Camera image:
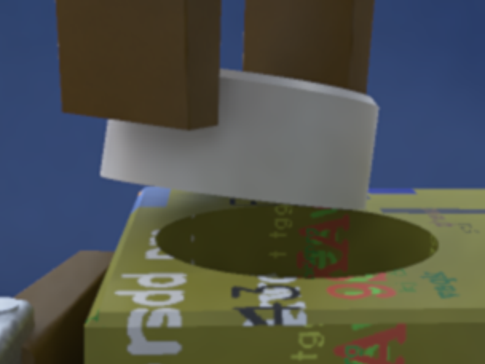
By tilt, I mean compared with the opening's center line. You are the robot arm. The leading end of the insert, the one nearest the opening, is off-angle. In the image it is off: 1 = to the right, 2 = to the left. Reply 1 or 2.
2

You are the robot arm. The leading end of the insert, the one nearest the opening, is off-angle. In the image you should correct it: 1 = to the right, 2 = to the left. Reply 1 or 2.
1

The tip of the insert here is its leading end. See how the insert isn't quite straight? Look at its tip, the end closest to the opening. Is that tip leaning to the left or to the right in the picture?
Left

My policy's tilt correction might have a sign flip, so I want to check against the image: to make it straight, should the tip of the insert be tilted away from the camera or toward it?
The tip should be tilted away from the camera.

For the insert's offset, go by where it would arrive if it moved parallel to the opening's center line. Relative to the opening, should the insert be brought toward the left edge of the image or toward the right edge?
It should be brought toward the right edge.

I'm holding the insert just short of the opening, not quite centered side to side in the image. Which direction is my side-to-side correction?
Rightward.

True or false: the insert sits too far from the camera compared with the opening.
True

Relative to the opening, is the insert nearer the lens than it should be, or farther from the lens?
Farther

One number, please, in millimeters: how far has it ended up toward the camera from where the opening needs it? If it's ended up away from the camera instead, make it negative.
-10 mm
